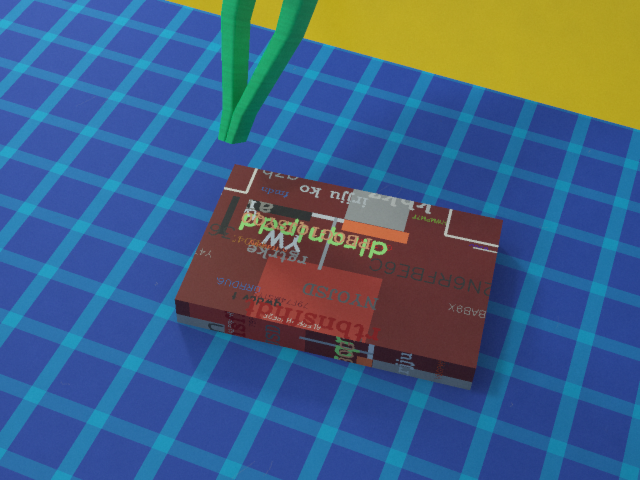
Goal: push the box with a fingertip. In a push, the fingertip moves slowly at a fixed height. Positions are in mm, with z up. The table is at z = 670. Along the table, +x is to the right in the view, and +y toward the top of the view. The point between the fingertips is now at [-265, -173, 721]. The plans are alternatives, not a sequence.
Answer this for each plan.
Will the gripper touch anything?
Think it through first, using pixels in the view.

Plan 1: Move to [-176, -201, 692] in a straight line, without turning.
Path of the gripper's tip: [232, 140] to [382, 212]
Height above the table: 51 mm to 22 mm
After 79 mm, a finger hits the box at [354, 195].
Answer: Yes.

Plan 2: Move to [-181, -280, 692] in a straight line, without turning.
Path of the gripper's tip: [232, 140] to [378, 322]
Height above the table: 51 mm to 22 mm
After 111 mm, a finger hits the box at [346, 276].
Answer: Yes.
